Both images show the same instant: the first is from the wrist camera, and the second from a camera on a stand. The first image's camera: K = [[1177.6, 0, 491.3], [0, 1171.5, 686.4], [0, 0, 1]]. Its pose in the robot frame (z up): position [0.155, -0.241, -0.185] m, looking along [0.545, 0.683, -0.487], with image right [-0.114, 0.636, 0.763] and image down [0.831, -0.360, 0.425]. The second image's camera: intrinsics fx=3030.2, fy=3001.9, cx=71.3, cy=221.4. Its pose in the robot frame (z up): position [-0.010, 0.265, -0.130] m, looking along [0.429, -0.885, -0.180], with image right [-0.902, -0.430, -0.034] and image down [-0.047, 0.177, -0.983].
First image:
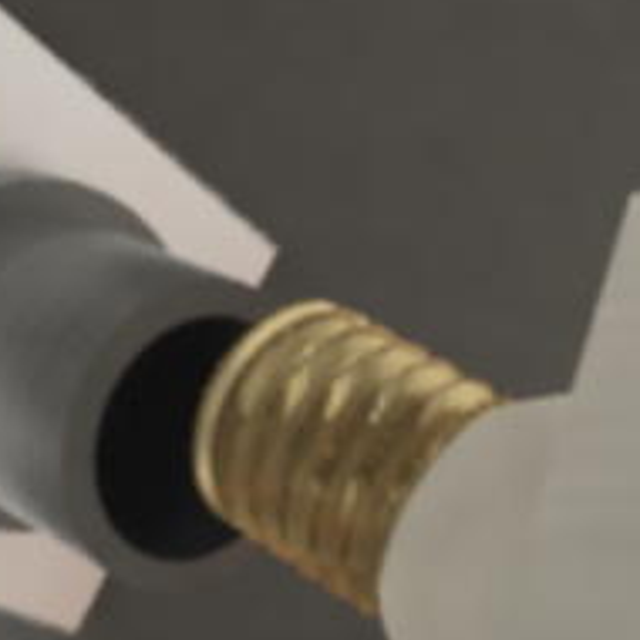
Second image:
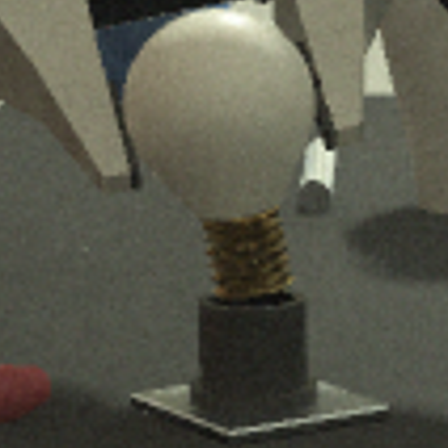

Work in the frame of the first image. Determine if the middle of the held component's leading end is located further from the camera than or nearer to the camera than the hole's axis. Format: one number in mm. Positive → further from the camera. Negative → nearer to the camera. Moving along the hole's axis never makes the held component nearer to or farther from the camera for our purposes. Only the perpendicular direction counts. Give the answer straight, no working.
1.9
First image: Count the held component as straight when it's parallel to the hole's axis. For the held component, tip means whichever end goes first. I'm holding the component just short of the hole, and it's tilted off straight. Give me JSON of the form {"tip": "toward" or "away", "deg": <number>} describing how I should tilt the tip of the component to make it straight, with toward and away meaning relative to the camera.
{"tip": "away", "deg": 7.6}
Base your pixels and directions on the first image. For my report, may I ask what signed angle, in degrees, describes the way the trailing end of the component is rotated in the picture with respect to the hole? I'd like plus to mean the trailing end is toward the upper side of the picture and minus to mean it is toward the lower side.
-5.2°
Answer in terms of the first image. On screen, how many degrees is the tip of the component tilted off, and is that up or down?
5.2°, up
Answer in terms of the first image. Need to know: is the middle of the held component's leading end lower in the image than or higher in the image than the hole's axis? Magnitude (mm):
Higher, 3.4 mm
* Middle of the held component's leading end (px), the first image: (279, 412)
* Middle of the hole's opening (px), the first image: (204, 443)
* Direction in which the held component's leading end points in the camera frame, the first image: [-0.78, -0.52, 0.36]
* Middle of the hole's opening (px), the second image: (252, 298)
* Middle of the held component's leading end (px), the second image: (254, 289)
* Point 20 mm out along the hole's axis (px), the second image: (249, 183)
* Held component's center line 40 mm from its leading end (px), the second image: (210, 59)
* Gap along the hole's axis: 2.4 mm
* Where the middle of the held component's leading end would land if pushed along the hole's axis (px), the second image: (254, 303)
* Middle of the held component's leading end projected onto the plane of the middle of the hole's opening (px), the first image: (251, 399)
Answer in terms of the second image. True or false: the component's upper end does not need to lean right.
false
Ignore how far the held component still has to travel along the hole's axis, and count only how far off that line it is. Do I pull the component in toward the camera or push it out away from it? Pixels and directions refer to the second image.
Push it out away from the camera, 3.9 mm.
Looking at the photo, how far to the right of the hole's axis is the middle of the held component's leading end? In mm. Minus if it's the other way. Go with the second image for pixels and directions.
0.5
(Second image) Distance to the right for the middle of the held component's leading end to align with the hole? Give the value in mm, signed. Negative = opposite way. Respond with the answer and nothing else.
-0.5
